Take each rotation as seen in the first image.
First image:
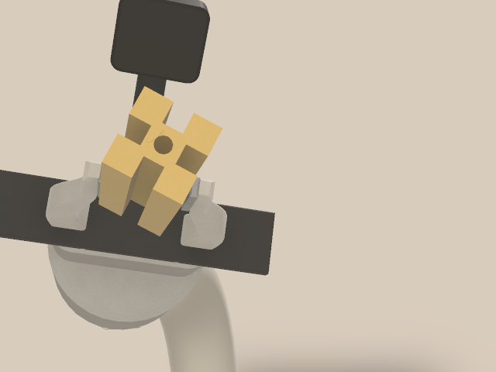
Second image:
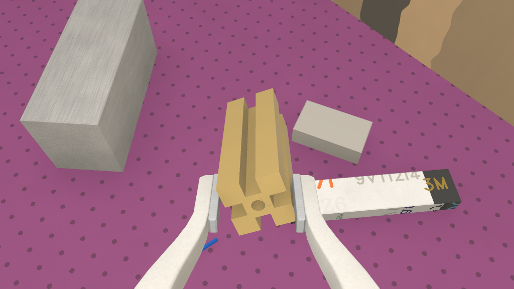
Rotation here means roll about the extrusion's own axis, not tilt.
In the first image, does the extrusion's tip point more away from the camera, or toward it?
toward
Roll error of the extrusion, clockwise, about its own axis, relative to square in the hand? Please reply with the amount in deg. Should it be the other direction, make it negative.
19
